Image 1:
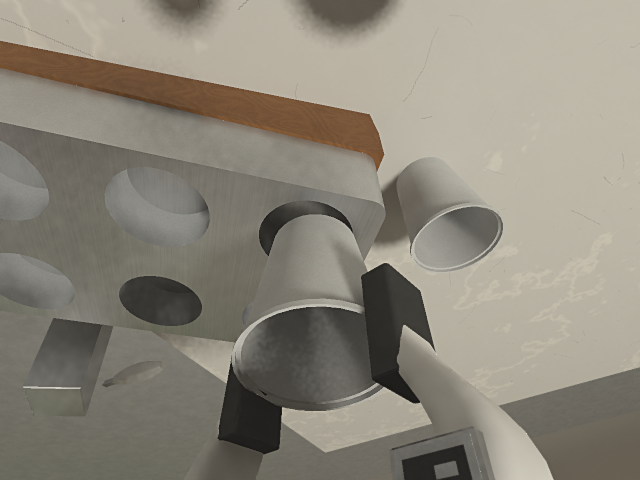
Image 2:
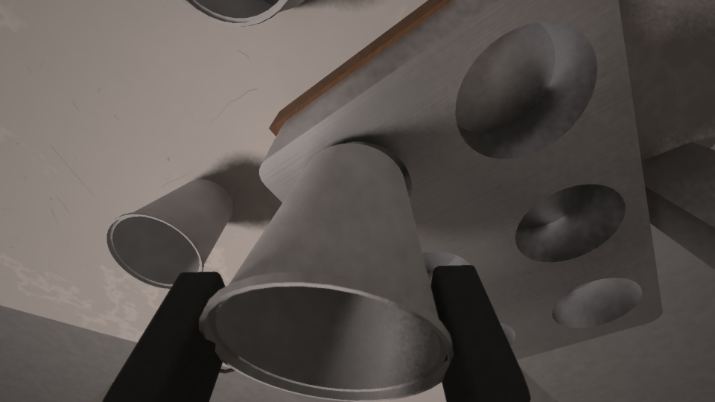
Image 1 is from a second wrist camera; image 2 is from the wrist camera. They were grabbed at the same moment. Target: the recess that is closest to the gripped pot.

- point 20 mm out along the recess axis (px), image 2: (356, 226)
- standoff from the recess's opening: 4.4 mm
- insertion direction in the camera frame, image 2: [0.00, -0.59, 0.81]
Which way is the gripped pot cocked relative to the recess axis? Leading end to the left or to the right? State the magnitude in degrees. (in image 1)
left, 1 degree
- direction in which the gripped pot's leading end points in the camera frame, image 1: [-0.02, -0.58, 0.82]
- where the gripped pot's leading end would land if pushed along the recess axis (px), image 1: (314, 243)
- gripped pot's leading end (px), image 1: (314, 249)
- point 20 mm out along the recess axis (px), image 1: (305, 272)
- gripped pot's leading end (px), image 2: (353, 188)
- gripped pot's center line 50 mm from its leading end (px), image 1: (316, 342)
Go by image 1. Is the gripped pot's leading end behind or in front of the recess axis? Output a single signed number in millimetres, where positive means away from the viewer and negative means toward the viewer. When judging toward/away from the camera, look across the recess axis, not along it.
+2.6
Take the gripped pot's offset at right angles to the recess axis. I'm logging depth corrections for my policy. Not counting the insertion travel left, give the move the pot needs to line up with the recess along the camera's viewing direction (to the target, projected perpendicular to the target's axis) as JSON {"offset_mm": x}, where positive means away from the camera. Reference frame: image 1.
{"offset_mm": -2.6}
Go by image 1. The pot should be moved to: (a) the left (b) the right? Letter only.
a
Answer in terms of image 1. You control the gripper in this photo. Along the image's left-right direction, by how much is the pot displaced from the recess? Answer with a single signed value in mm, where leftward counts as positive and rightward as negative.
-3.9 mm
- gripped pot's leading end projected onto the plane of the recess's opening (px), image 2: (353, 182)
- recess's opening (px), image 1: (306, 238)
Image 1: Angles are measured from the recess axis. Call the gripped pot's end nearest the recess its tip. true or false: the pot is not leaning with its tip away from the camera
false
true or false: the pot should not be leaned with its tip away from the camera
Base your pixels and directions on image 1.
true
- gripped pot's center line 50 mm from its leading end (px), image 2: (331, 319)
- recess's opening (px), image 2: (356, 192)
